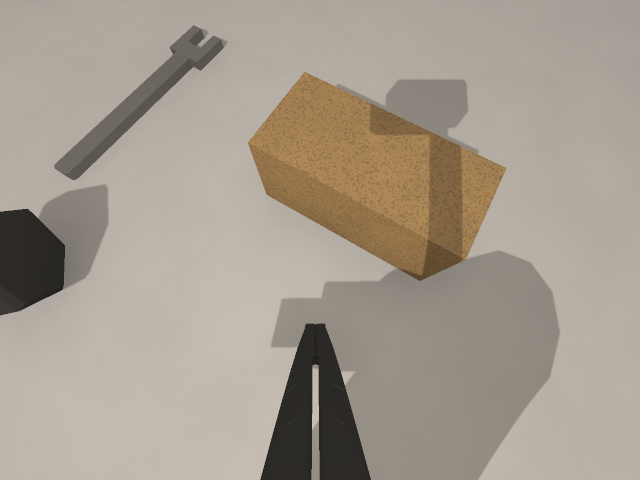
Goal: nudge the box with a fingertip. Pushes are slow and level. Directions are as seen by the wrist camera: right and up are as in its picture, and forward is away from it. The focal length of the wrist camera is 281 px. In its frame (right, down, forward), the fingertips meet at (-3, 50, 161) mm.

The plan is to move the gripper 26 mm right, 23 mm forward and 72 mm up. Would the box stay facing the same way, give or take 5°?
Yes
